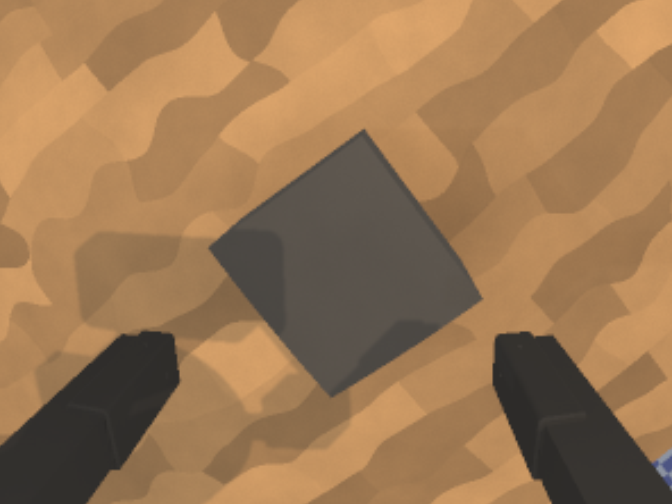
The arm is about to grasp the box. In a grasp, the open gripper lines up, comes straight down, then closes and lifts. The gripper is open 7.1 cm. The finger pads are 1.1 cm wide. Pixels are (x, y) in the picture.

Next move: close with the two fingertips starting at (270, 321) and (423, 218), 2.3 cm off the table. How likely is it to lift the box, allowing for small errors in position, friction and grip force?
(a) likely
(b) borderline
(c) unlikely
b
